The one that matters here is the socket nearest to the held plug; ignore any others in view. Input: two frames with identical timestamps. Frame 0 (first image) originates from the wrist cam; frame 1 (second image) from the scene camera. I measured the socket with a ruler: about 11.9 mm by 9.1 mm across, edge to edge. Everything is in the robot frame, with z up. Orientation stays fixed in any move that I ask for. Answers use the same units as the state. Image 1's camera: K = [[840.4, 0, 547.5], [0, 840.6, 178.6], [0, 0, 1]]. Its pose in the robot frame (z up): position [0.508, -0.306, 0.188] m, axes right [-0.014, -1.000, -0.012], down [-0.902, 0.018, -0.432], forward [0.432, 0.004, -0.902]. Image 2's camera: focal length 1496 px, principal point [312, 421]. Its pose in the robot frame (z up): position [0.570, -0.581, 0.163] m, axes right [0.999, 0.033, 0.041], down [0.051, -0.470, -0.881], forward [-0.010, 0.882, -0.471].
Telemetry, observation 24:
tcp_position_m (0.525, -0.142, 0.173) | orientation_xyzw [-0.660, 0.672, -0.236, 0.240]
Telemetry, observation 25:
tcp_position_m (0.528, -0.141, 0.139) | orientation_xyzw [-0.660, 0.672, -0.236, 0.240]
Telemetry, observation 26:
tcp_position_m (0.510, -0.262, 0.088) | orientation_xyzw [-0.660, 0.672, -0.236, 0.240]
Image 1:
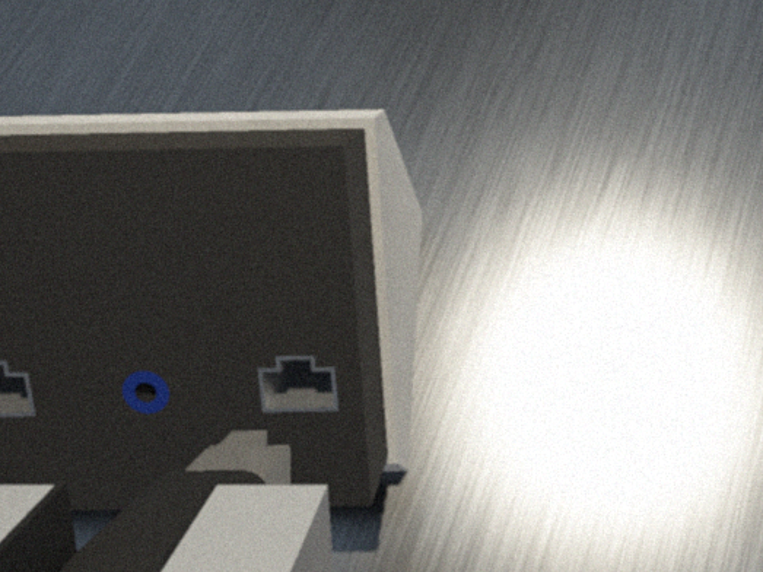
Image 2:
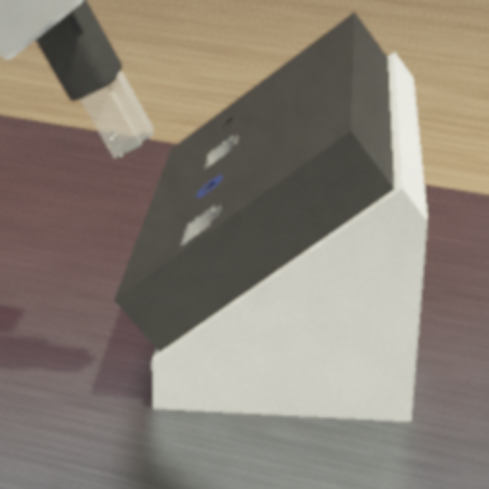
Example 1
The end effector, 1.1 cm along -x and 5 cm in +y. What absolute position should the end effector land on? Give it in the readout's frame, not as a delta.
(0.499, -0.212, 0.088)
